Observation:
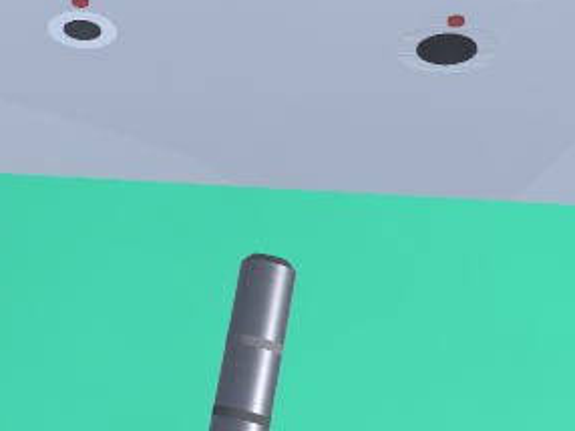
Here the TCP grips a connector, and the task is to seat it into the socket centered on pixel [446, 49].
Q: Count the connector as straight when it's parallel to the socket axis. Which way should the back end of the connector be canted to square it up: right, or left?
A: It should be canted right.
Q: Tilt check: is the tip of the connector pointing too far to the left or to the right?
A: right
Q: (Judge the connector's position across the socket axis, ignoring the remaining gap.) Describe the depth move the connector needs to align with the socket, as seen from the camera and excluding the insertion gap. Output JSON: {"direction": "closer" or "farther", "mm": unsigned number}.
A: {"direction": "closer", "mm": 9.0}
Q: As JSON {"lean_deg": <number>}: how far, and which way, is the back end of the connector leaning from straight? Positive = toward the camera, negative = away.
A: {"lean_deg": -11}
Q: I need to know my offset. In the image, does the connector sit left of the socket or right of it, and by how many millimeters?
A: Left of it, 21.0 mm
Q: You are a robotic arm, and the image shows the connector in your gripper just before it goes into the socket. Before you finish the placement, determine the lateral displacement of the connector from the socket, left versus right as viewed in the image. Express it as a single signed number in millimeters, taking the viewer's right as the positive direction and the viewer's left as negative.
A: -21.0 mm
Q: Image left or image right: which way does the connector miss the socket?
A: Image left
